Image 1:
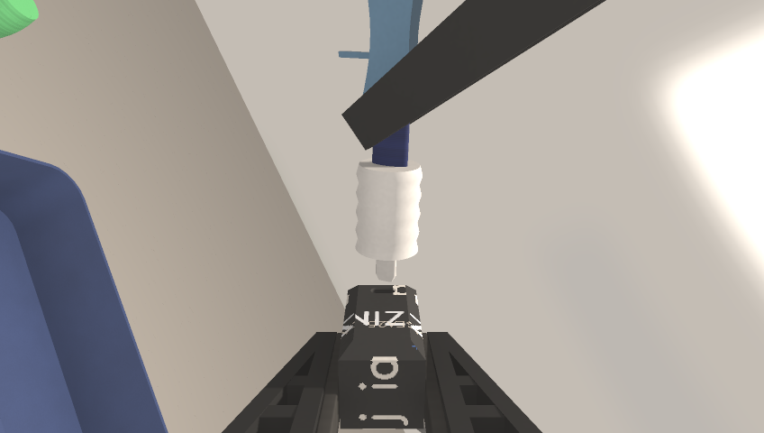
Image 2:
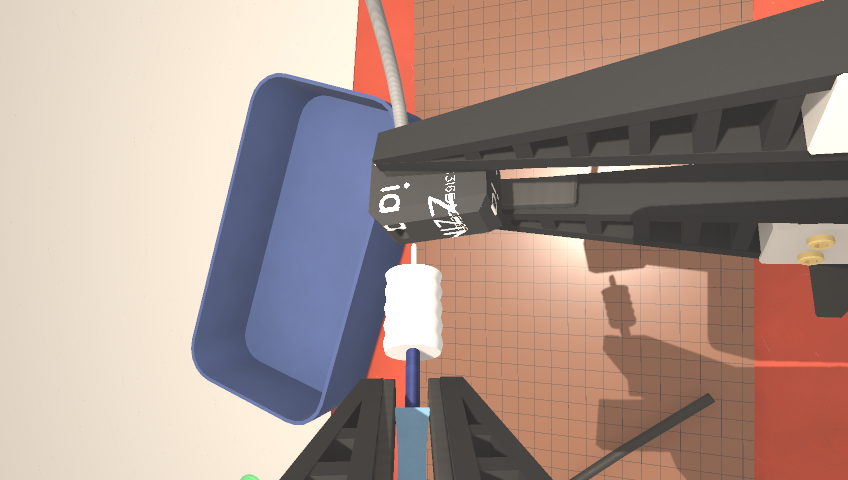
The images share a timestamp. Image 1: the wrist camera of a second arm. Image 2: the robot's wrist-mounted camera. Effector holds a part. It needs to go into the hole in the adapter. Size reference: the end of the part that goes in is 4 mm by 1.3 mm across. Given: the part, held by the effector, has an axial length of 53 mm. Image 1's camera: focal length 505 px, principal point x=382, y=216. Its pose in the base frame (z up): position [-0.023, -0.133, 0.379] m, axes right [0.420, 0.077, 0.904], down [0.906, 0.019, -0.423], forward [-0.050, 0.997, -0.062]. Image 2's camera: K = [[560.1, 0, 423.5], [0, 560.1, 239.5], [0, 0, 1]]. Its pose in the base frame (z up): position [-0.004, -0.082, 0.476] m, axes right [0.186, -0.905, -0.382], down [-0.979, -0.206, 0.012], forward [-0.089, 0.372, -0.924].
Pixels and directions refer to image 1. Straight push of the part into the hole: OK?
No. Roll the part 20.5 deg counterclockwise, as seen from its tail end. Move the part 3.0 mm away from the camera. Then slide it straight in.
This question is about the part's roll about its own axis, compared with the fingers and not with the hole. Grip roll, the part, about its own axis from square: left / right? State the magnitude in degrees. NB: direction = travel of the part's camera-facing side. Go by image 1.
0.0 deg
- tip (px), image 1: x=385, y=280
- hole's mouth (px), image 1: x=383, y=290
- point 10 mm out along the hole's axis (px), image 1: x=383, y=243
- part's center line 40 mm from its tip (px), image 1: x=393, y=62
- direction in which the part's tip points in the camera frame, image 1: [-0.03, 0.94, 0.34]
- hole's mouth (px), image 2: x=401, y=233
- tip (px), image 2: x=414, y=246
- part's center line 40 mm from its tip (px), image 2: x=412, y=448
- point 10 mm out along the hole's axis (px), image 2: x=400, y=276
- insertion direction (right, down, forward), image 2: [0.02, -0.90, 0.44]
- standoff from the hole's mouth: 3.7 mm
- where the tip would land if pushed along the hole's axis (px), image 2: x=414, y=230
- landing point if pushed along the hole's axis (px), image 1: x=385, y=297
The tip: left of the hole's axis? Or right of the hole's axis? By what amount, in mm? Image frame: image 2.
right, 2.7 mm
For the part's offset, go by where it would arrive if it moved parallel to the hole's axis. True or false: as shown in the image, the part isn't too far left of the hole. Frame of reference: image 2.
True
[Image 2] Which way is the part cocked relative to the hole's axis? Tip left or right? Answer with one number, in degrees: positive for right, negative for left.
-0.8
